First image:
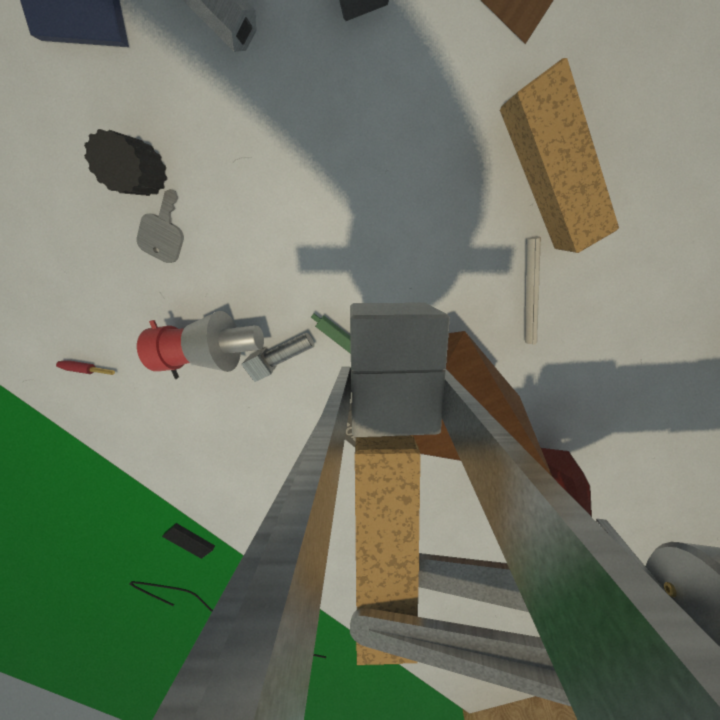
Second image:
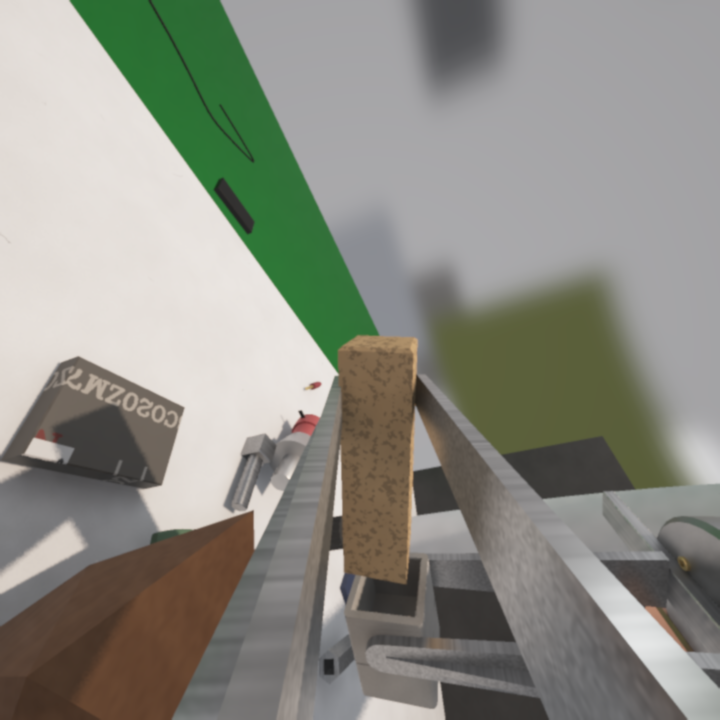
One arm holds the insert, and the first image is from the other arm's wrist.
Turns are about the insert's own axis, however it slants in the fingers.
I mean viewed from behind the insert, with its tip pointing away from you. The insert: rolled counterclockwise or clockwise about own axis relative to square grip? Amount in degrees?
Clockwise, 14°

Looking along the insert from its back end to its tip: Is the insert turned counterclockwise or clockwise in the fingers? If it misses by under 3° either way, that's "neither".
Clockwise

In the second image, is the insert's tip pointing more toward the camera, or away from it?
Away

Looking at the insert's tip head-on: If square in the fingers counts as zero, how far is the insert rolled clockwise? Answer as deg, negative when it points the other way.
-14
